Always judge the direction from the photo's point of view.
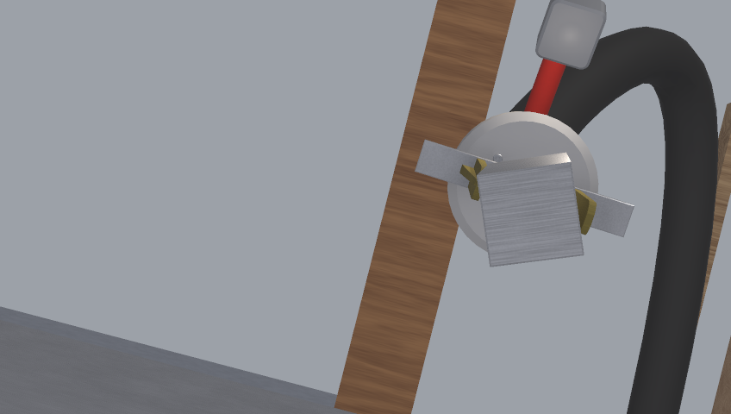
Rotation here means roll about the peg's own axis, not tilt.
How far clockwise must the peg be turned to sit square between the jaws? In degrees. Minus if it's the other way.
+26.2
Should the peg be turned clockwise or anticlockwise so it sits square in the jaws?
Clockwise
